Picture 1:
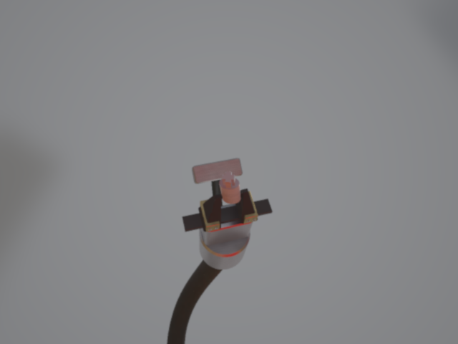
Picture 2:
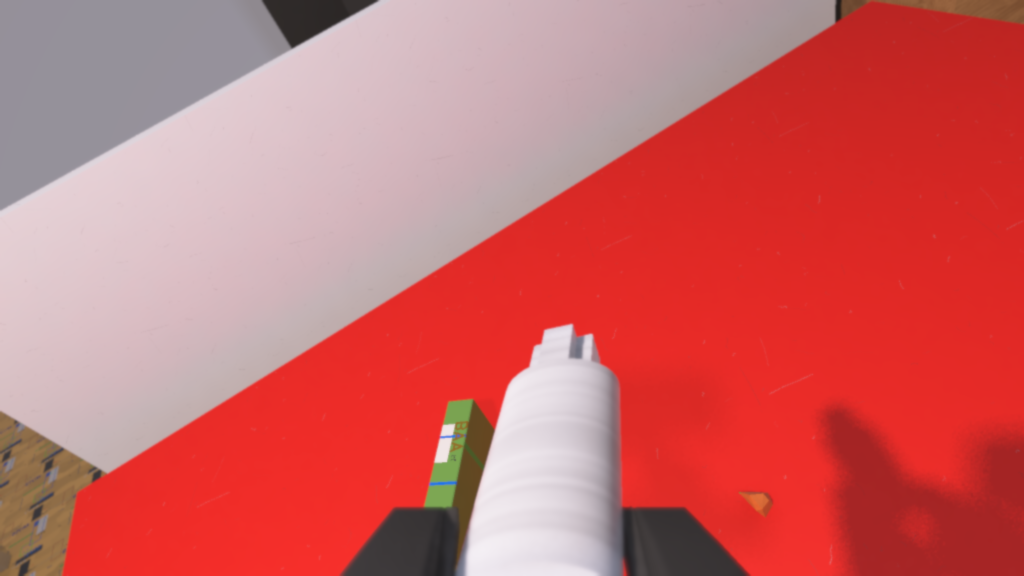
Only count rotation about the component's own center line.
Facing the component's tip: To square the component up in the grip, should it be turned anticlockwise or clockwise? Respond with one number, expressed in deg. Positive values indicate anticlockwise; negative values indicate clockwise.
+18

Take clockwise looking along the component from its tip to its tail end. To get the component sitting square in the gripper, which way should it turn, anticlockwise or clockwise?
Anticlockwise

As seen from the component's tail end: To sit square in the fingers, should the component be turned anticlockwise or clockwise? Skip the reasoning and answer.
Clockwise

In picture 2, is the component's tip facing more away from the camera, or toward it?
Away
